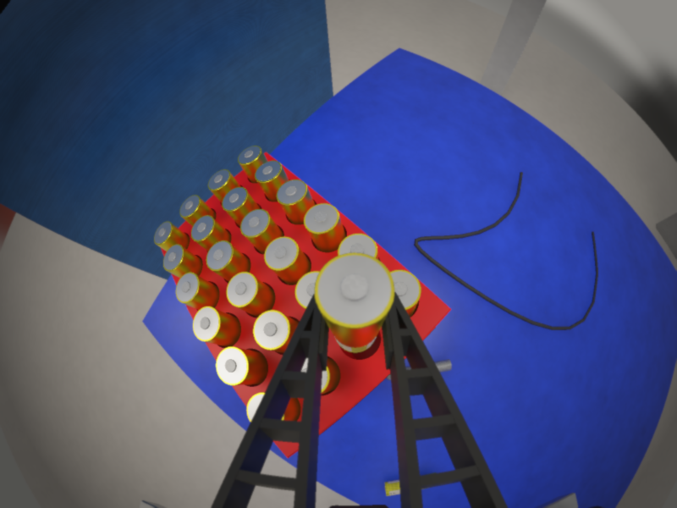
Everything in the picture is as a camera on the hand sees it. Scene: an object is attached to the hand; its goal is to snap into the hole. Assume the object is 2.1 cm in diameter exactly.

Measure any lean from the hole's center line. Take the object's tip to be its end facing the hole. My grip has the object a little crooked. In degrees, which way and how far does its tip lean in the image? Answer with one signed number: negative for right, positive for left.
6.6°
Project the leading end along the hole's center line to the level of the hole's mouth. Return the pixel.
[358, 335]
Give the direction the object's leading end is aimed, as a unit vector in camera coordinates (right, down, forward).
[0.03, 0.41, 0.91]
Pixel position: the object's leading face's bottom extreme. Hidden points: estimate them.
[355, 352]
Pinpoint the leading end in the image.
[355, 332]
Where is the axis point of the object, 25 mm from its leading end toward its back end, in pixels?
[355, 322]
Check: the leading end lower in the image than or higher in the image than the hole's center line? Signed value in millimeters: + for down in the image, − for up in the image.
-2
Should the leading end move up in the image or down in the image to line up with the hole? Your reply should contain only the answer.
down
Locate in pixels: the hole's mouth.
[359, 338]
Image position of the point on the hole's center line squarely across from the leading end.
[356, 335]
